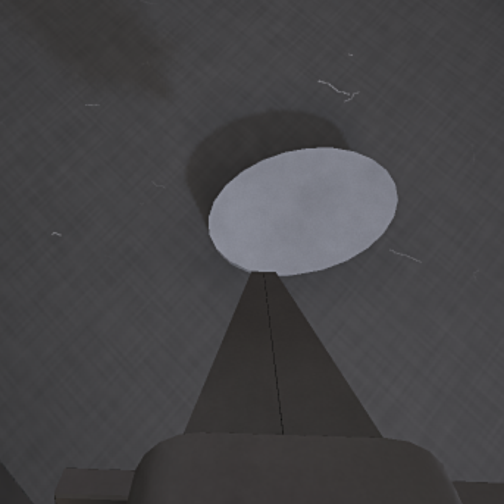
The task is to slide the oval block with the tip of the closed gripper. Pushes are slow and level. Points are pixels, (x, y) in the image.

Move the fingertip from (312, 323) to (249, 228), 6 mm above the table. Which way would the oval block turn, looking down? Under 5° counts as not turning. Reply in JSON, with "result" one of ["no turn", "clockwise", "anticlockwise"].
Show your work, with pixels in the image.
In the image, it goes mostly up.
The center of mass is at (298, 214). Projected to the push's height, it's at (295, 217).
The push's line passes left of the center of mass.
Pushing up, left of the center of mass, turns it clockwise.
Answer: {"result": "clockwise"}
